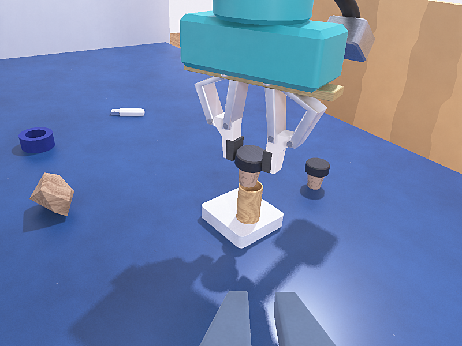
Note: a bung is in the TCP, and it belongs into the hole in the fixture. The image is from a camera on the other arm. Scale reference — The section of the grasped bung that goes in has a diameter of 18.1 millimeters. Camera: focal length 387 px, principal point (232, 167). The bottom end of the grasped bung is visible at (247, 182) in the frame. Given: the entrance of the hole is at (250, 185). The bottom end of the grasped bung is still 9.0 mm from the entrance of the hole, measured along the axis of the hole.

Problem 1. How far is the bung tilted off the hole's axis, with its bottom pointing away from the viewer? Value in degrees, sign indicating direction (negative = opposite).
5.3

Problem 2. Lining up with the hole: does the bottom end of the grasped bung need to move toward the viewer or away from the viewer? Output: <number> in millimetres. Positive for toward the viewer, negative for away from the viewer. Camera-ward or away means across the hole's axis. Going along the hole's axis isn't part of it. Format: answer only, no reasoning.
-9.4
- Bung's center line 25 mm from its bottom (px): (251, 157)
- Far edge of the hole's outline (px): (251, 179)
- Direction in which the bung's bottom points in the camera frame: [-0.09, 0.81, 0.59]
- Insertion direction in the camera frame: [-0.05, 0.86, 0.51]
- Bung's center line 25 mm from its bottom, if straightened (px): (250, 155)
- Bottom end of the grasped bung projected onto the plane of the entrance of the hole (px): (246, 191)
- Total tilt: 5.8°
